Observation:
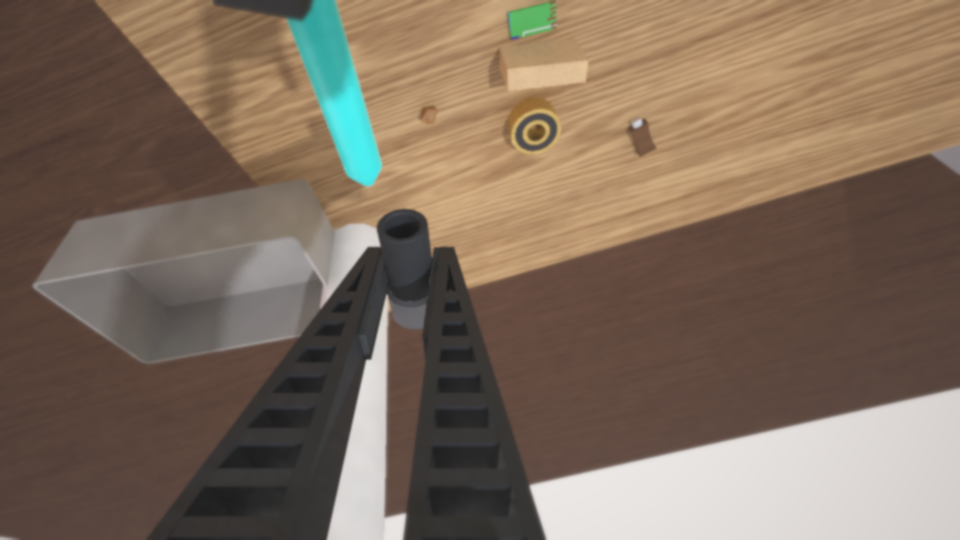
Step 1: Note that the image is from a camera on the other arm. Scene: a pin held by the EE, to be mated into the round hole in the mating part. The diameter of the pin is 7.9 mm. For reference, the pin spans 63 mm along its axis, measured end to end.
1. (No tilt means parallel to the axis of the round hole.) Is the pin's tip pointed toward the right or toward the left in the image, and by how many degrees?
Toward the right, 3°

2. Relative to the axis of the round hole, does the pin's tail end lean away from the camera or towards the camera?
towards

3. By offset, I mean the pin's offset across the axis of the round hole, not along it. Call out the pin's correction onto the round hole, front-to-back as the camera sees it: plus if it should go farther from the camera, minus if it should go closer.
+14.0 mm

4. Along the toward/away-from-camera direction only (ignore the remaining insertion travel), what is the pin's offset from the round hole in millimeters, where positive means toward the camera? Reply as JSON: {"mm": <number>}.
{"mm": 14.0}

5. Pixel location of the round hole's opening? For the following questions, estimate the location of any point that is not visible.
[402, 224]

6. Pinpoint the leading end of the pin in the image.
[368, 181]

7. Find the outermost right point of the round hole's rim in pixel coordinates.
[419, 221]

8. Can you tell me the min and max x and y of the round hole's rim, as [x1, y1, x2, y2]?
[384, 213, 419, 236]

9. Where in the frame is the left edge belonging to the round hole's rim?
[384, 227]

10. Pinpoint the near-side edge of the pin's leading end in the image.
[369, 186]

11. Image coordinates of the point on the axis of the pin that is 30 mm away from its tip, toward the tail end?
[327, 60]

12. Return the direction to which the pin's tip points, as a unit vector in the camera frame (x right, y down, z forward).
[0.01, 0.51, 0.86]

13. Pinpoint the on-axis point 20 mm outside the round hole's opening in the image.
[392, 168]

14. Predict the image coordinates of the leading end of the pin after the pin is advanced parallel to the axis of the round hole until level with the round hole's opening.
[387, 262]
